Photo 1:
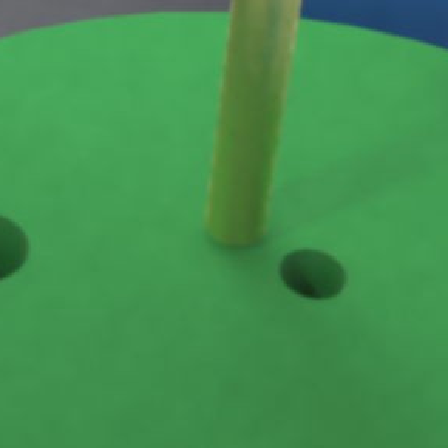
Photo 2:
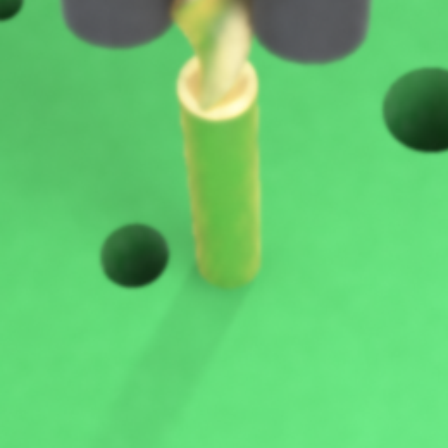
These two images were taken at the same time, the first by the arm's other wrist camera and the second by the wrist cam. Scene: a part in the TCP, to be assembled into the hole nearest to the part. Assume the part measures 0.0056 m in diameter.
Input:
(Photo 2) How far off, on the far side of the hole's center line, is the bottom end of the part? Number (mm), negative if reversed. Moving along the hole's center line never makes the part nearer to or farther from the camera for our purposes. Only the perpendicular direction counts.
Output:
-3.2
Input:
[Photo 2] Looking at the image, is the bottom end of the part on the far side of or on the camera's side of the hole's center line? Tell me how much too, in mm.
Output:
3.2 mm to the camera's side
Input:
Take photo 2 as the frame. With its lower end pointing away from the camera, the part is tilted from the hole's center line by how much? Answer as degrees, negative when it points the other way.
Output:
-1.2
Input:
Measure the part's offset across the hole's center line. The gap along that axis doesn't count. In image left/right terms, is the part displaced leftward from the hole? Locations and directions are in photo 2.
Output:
No
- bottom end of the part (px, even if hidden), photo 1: [234, 228]
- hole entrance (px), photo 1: [312, 273]
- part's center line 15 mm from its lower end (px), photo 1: [251, 104]
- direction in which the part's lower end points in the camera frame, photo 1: [-0.11, 0.76, 0.64]
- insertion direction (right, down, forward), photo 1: [-0.17, 0.76, 0.63]
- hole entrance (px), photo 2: [134, 255]
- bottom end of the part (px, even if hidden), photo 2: [229, 262]
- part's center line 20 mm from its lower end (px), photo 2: [222, 155]
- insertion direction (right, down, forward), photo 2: [0.09, 0.37, 0.92]
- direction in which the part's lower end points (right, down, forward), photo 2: [0.04, 0.40, 0.91]
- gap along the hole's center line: 0.3 mm
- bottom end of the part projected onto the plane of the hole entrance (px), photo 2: [229, 263]
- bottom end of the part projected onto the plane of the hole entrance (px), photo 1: [233, 230]
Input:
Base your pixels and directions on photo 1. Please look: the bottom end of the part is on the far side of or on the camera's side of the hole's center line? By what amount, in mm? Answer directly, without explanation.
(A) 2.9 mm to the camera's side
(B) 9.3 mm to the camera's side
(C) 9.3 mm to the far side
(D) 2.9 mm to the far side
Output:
D
